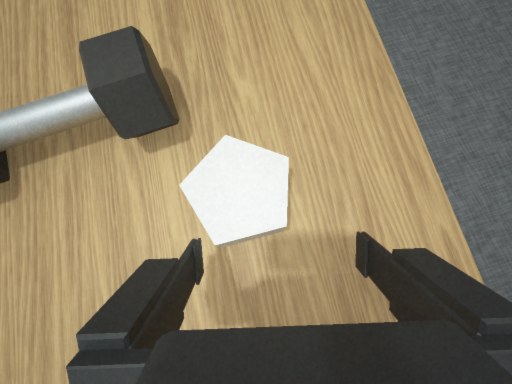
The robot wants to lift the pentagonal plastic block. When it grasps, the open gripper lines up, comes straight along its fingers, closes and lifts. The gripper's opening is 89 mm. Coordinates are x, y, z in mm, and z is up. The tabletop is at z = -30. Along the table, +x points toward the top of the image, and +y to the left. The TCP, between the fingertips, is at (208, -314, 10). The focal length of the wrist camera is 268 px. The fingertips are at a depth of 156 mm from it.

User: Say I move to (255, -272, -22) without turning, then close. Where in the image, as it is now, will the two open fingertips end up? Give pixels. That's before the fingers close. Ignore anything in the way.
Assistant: (158, 192) and (277, 186)

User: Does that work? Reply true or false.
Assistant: false
